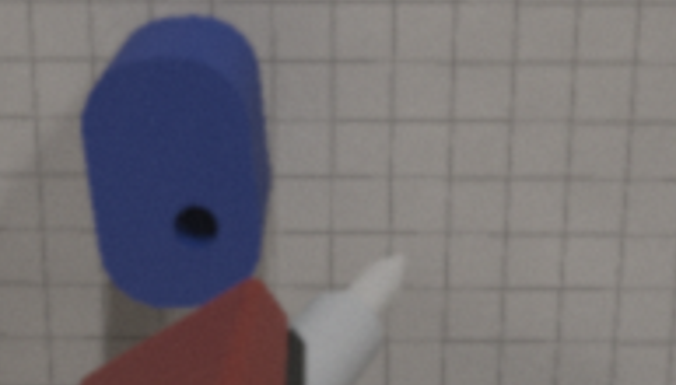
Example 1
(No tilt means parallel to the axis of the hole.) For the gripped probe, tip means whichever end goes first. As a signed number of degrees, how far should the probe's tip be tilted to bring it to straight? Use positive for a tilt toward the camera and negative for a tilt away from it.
-5°
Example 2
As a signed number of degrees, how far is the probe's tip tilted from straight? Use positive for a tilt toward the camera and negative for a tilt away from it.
+5°
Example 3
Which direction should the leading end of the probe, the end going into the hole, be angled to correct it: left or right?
left
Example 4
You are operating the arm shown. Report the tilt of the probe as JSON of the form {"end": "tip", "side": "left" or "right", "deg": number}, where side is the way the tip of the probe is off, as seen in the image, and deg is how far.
{"end": "tip", "side": "right", "deg": 19}
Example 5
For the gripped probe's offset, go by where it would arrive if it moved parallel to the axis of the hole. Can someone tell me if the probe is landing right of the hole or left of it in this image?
It's landing right of it.
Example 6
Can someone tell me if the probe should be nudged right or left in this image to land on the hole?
It should be nudged left.
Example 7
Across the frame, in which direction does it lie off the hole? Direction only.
right
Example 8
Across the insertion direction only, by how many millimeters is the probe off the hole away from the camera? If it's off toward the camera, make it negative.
+2 mm
